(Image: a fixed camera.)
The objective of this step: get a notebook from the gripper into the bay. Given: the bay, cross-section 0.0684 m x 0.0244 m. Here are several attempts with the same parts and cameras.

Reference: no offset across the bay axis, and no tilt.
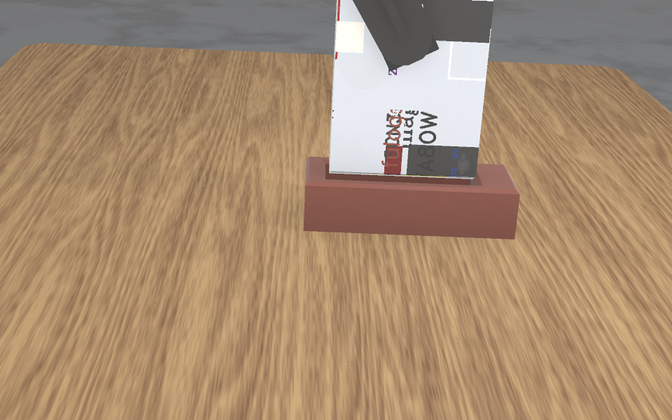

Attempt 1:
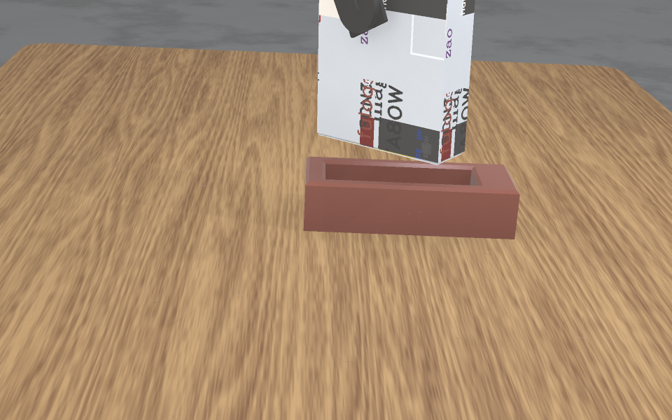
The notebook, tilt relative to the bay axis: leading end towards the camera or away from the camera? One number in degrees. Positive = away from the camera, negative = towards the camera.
0
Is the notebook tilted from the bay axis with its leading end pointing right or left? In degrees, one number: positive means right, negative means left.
2
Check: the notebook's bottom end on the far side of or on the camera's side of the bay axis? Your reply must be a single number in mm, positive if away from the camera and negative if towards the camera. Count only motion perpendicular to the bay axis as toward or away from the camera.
-5
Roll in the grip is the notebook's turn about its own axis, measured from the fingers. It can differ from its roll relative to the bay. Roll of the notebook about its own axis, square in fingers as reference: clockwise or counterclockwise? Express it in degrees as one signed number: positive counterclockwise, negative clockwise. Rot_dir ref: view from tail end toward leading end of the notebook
11
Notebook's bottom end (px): (389, 144)

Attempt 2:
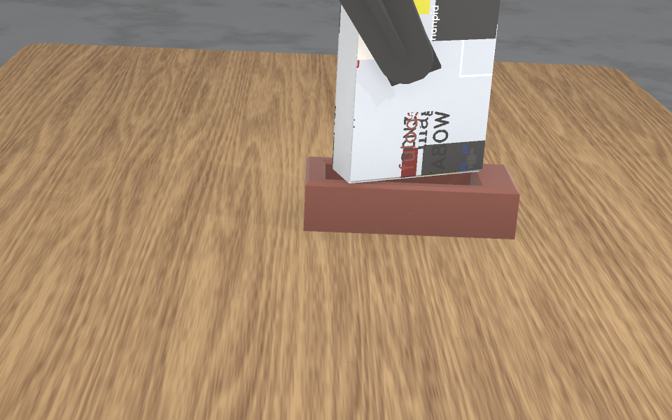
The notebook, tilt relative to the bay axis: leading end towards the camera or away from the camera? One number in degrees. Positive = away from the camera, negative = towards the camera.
1
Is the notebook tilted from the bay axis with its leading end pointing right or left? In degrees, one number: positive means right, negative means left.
0
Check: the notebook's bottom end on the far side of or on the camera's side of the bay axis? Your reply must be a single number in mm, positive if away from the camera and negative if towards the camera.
0
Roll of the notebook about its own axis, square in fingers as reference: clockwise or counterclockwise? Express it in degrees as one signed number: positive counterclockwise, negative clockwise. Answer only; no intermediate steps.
28
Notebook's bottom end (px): (407, 170)

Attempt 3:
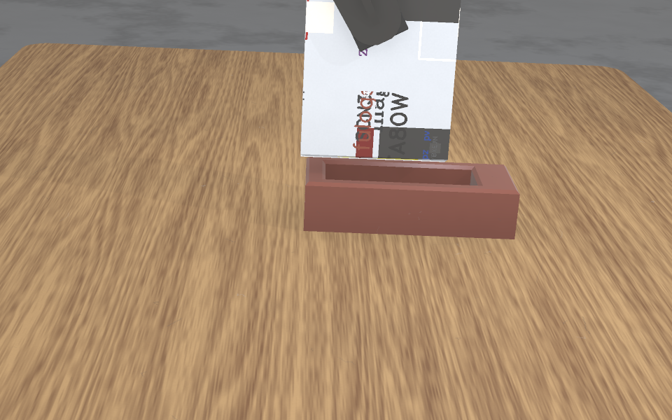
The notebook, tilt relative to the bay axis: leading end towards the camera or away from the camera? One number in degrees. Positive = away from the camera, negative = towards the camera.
-3
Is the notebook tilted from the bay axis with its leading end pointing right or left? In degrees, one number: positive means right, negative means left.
0
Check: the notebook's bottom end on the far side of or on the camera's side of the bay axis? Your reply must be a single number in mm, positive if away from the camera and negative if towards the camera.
0
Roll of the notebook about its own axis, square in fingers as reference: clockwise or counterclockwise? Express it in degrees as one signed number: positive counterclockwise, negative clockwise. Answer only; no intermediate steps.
1
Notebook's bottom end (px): (372, 153)
